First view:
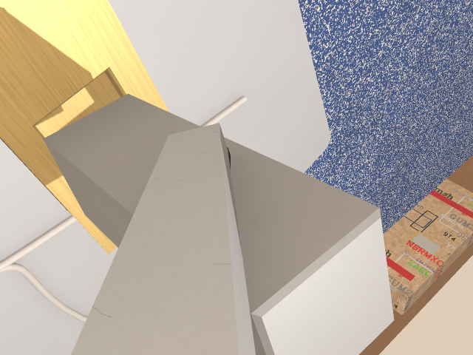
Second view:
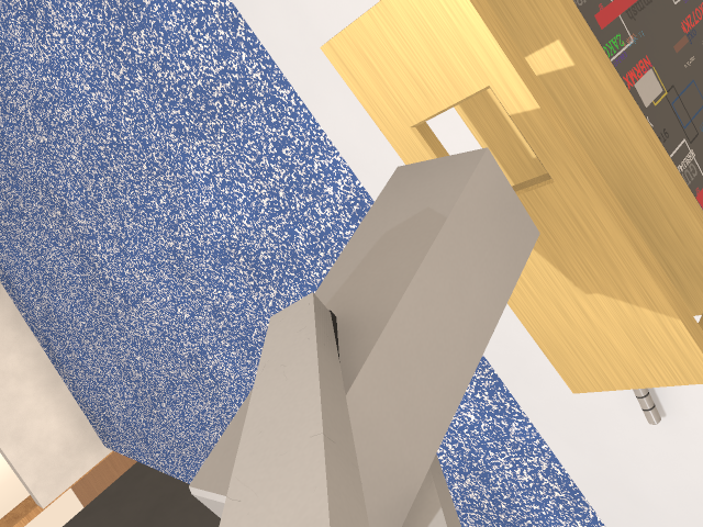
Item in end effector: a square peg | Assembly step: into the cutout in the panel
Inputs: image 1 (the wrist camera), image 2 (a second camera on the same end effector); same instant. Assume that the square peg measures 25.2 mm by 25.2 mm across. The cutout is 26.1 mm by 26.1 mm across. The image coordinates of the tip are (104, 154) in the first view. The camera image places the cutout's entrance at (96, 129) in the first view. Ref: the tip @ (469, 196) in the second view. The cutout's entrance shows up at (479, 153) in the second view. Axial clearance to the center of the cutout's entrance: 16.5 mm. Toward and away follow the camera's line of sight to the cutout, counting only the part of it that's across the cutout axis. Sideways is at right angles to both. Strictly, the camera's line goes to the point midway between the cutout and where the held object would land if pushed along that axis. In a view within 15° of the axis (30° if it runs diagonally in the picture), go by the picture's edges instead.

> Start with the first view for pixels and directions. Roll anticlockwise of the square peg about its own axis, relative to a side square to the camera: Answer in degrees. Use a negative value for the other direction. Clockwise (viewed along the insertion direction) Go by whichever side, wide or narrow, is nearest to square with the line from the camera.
-26.0
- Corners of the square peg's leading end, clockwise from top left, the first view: (46, 139), (125, 97), (154, 167), (85, 209)
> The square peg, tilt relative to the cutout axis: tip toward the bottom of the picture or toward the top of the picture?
Down
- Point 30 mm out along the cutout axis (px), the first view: (149, 170)
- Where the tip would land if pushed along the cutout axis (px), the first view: (78, 132)
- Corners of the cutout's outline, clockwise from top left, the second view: (413, 128), (488, 89), (550, 180), (471, 208)
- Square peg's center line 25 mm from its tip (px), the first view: (147, 184)
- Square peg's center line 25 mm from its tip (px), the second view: (423, 277)
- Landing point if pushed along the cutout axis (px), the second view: (500, 157)
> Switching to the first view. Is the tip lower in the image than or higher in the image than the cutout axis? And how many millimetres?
4 mm lower
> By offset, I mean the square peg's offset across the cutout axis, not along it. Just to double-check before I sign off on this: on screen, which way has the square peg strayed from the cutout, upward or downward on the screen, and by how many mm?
Downward, 4 mm
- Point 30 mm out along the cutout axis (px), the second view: (417, 226)
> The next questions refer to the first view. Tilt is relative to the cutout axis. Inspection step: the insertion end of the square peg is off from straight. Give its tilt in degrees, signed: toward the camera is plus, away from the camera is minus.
-8.0°
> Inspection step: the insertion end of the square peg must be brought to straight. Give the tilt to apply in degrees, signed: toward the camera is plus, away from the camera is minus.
8.0°
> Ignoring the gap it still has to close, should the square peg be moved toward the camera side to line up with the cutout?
No
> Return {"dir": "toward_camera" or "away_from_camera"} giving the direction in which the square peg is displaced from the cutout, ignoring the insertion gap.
{"dir": "toward_camera"}
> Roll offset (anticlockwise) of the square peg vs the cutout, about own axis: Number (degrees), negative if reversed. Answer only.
-10.9
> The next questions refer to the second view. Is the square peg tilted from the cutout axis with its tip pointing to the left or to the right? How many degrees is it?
7.6° left
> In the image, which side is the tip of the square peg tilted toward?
Left
